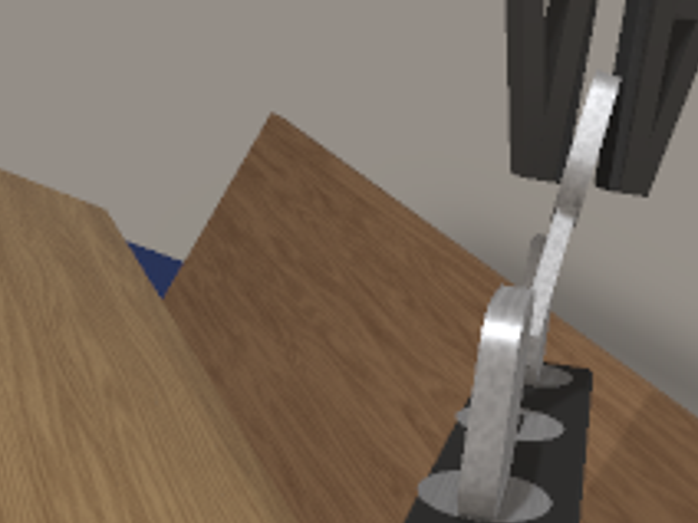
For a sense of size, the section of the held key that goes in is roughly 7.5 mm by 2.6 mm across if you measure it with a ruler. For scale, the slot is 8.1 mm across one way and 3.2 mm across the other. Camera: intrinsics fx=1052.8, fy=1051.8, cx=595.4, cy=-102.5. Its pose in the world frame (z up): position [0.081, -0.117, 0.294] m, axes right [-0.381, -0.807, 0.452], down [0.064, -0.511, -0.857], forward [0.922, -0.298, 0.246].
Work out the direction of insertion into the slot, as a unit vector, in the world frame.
[-0.07, -0.33, -0.94]
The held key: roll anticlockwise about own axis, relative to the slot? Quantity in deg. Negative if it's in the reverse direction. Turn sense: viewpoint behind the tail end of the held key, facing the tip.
3
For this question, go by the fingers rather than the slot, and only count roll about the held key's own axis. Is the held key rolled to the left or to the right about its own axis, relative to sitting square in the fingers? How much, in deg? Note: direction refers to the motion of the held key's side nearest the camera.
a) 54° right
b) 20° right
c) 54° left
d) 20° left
d
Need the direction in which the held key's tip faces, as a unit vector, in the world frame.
[-0.35, -0.01, -0.94]
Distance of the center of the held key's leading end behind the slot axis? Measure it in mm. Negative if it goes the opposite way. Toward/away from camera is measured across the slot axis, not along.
1.8
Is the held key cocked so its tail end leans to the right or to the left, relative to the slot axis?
Right
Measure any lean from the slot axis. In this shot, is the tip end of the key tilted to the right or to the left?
It's tilted to the left.
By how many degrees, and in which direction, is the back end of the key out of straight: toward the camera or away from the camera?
22°, away from the camera
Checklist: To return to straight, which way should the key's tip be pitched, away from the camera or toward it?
The tip should be pitched 22° away from the camera.
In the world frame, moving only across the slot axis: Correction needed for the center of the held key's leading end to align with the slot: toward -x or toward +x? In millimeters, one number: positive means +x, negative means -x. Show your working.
Move to the right ≈ -0.2 mm, along [-0.36, -0.87, 0.33]
Move away from the viewer ≈ -1.8 mm, along [0.93, -0.36, 0.06]
x: -0.2 × -0.36 + -1.8 × 0.93 = -1.6 mm
Answer: -1.6
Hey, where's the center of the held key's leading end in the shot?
x=519, y=363
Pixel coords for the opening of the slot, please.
x=510, y=422
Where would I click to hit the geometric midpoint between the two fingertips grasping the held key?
x=579, y=185
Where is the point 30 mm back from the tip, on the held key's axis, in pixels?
x=586, y=147
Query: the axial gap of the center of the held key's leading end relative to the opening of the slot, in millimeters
6.5 mm
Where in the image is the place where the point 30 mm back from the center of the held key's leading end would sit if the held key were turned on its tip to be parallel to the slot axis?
x=553, y=124
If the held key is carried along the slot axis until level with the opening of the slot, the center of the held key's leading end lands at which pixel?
x=511, y=418
